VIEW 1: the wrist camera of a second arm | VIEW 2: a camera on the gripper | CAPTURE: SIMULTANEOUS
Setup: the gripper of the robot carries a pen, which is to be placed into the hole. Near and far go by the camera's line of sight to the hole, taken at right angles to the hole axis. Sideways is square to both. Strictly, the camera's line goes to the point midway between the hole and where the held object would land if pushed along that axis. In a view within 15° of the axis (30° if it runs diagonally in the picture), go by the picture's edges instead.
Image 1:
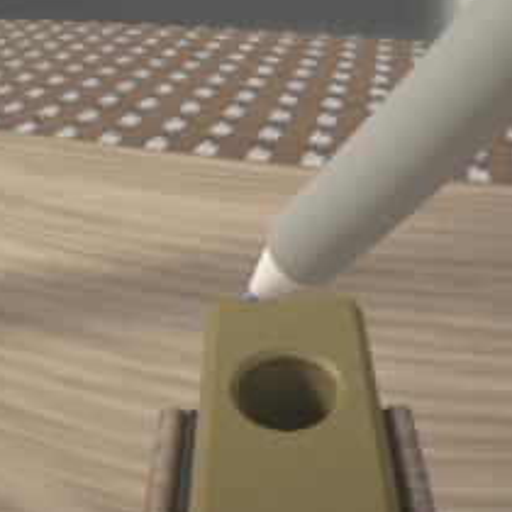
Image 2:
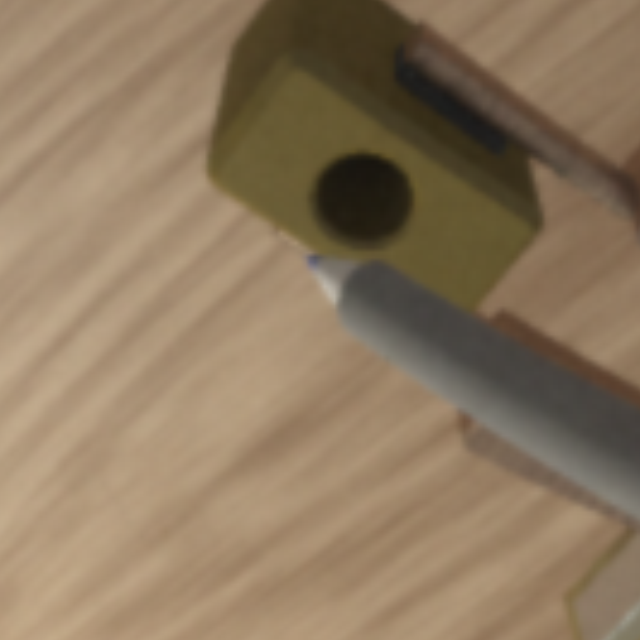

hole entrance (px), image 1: [287, 387]
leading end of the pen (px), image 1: [247, 299]
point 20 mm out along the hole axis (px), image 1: [292, 274]
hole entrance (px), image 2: [365, 201]
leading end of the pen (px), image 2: [309, 257]
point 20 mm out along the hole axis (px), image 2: [368, 293]
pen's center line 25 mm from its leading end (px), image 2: [422, 333]
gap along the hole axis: 11 mm
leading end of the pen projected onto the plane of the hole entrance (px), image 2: [311, 207]
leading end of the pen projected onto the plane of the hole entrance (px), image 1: [248, 358]
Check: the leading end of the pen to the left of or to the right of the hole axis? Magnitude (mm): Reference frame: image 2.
left, 7 mm
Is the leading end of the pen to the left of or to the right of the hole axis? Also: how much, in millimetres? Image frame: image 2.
left, 7 mm
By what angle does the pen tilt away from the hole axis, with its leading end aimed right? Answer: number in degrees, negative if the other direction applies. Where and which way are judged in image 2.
-32
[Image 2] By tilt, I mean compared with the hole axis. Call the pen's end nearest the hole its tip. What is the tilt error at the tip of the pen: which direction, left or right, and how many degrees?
Left, 32°
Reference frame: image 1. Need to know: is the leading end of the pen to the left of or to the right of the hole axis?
left
